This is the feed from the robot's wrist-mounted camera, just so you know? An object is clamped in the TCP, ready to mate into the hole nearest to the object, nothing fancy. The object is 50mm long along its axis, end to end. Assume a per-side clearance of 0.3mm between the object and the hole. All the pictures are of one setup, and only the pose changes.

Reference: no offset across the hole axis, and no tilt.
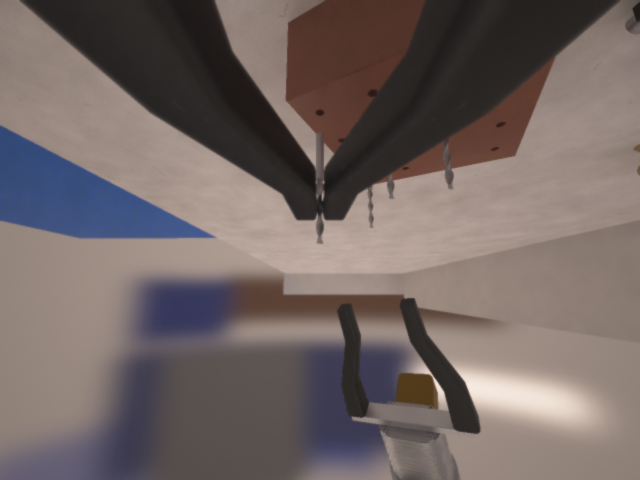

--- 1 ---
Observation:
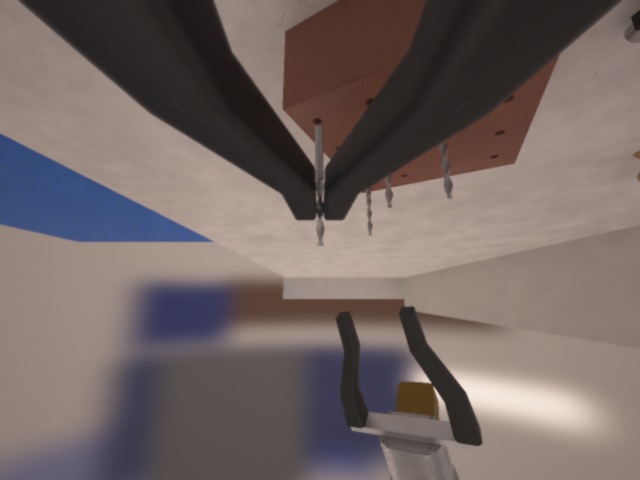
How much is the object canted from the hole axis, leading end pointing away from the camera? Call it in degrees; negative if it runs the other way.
-14.7
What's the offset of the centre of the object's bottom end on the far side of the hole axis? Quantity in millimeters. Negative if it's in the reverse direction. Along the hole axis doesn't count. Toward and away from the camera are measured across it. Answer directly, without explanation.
-8
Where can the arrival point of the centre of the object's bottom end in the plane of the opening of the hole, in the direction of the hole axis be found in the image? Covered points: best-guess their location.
[318, 109]

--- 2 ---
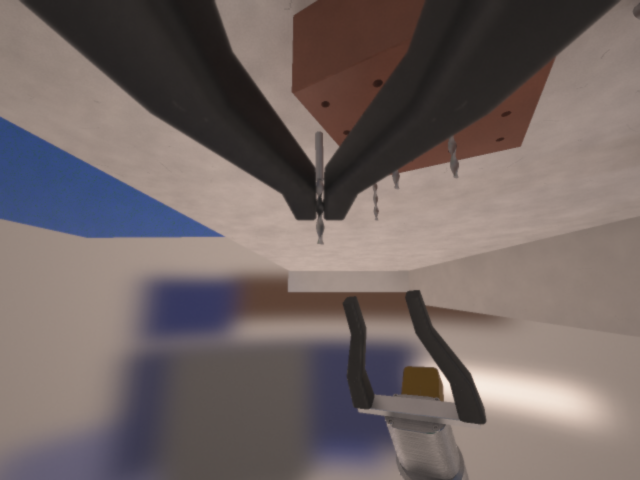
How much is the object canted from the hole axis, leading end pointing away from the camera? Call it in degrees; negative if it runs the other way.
-1.3
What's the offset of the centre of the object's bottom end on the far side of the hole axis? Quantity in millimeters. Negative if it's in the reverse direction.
-2
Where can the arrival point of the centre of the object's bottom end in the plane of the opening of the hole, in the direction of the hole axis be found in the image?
[318, 102]

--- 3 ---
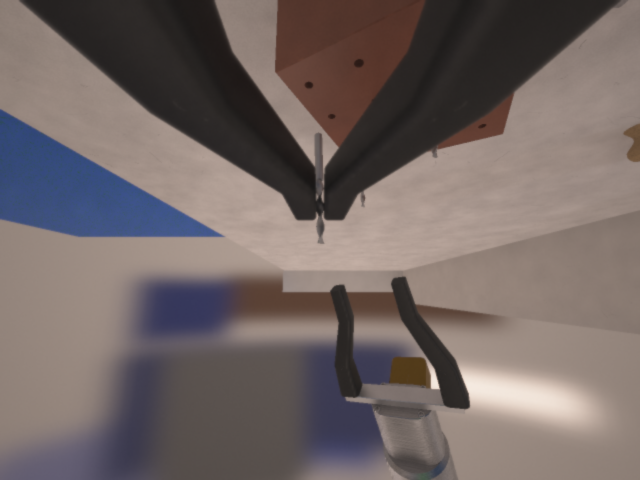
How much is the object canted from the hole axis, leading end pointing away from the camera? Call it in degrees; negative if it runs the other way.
0.6
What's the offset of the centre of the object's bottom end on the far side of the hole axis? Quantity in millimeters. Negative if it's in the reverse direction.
0
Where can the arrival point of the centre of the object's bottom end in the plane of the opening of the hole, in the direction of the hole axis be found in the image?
[318, 85]

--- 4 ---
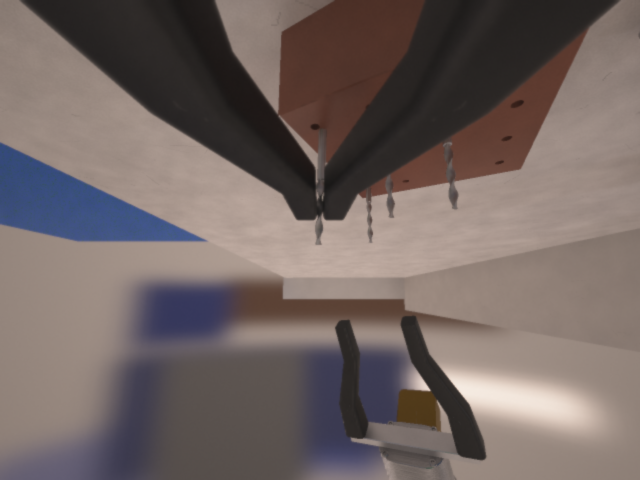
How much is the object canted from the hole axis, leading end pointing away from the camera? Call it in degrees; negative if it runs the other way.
-7.4
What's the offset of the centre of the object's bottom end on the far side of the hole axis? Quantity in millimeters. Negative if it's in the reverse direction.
1
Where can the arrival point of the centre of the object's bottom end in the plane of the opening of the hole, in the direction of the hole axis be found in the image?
[322, 128]

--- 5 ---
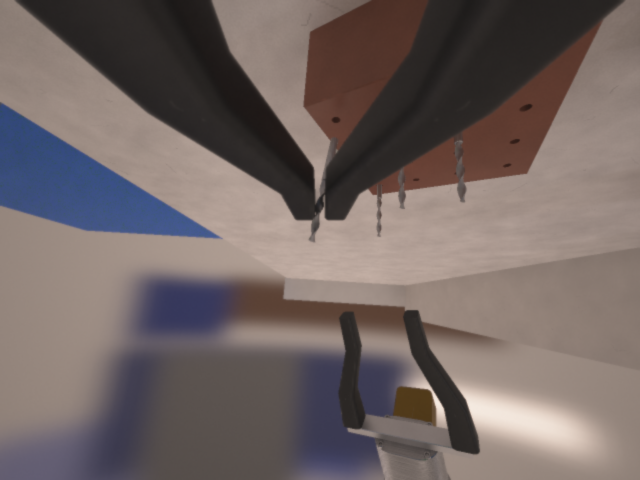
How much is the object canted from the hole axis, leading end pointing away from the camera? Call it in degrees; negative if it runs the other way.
3.7
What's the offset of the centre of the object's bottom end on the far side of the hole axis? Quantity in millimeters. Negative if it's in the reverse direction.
1
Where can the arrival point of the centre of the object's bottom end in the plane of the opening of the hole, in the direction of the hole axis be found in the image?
[335, 121]

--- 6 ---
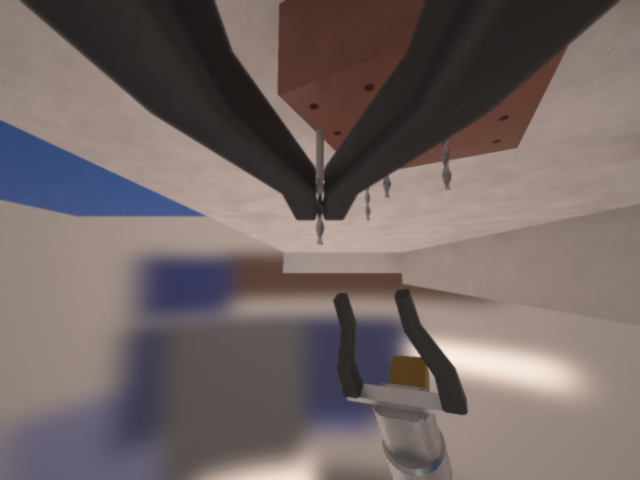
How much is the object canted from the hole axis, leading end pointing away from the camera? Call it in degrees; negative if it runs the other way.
0.0
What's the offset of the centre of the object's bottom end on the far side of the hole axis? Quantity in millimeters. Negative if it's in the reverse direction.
2
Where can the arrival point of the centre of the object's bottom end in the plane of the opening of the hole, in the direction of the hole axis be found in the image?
[319, 109]

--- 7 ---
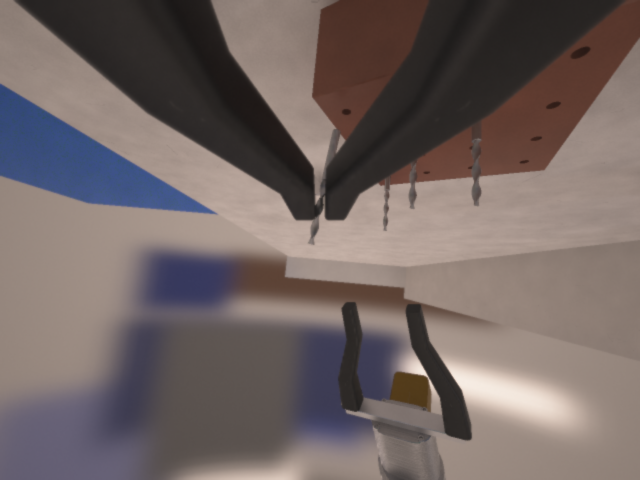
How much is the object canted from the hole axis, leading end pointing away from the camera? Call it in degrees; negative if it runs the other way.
-5.0
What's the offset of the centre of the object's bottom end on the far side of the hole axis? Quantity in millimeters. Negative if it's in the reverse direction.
0
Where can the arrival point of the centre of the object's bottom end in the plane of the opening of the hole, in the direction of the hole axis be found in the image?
[338, 111]
